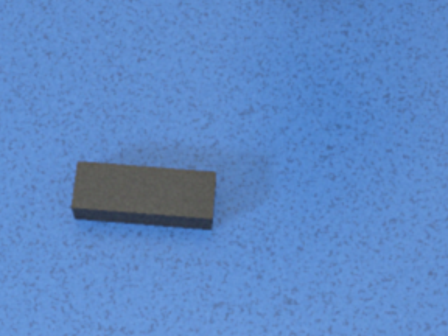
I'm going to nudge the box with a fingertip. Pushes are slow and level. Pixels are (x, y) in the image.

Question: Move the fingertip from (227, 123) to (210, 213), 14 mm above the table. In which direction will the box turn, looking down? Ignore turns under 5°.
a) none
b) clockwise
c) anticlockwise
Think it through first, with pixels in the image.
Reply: In the image, it goes mostly down.
The center of mass is at (145, 195).
The push's line passes right of the center of mass.
Pushing down, right of the center of mass, turns it clockwise.
Answer: b
